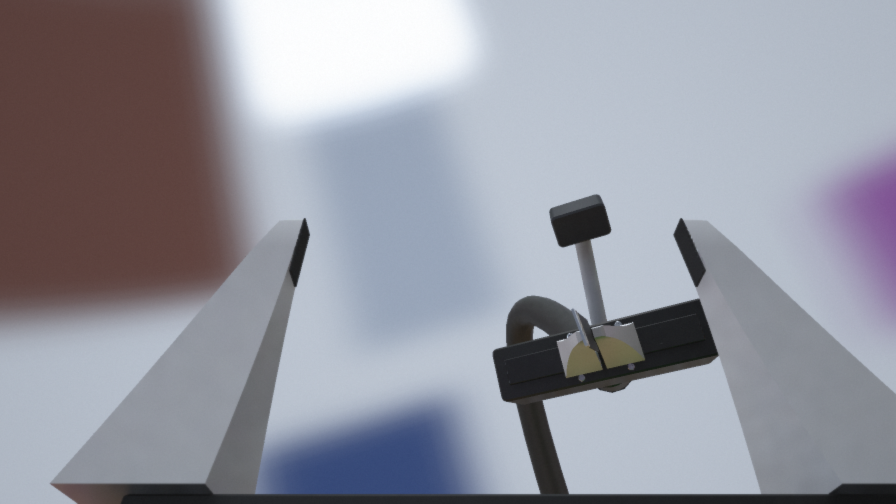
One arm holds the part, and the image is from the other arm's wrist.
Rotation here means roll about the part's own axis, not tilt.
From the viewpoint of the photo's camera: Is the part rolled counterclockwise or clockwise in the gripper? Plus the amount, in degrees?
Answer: counterclockwise, 4.8°
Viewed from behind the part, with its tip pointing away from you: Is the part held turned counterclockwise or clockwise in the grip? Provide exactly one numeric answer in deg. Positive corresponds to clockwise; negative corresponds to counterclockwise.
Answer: 4.8
